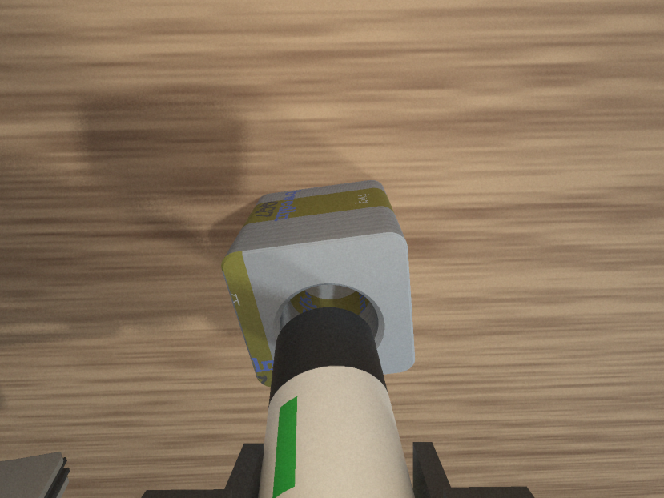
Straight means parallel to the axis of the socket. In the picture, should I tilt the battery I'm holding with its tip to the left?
No
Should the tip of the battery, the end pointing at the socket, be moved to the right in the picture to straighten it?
Yes
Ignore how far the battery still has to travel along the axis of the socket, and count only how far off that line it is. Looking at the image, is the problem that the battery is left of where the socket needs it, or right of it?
It's left of it.
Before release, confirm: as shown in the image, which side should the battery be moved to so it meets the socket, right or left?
Right
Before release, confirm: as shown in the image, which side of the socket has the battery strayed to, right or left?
Left
